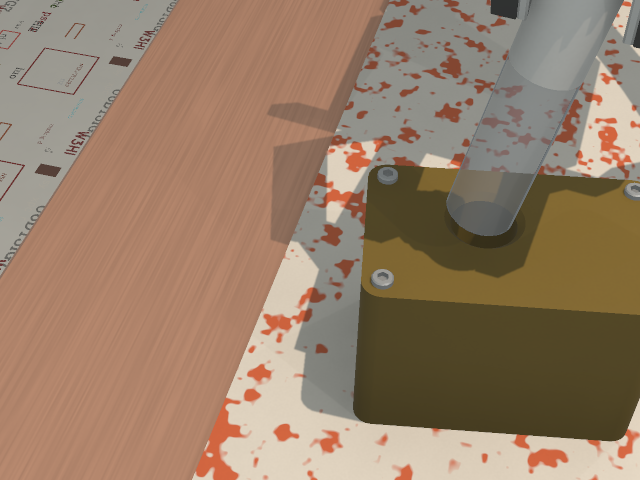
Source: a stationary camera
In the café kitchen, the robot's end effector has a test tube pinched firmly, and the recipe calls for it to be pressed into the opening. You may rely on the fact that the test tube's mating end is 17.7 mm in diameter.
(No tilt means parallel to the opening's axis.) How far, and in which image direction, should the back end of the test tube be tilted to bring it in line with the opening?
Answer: 11.2° to the left
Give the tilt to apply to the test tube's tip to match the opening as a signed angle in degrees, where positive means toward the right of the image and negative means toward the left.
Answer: +11.2°
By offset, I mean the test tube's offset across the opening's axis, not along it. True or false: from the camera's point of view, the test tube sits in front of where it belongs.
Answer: True
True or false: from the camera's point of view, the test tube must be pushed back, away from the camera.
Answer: True
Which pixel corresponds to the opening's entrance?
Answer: (484, 219)
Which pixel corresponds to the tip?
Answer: (478, 213)
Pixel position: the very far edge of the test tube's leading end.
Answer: (481, 193)
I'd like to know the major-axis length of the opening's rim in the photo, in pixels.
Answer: 68
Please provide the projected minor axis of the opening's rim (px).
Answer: 47
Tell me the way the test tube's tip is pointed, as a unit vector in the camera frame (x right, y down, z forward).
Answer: [-0.22, 0.68, 0.70]
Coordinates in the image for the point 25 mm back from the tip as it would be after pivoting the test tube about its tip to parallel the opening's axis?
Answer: (491, 138)
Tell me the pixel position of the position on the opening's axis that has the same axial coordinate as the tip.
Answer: (491, 182)
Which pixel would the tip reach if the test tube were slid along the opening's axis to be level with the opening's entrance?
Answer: (472, 249)
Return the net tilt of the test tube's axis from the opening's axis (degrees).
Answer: 11.4
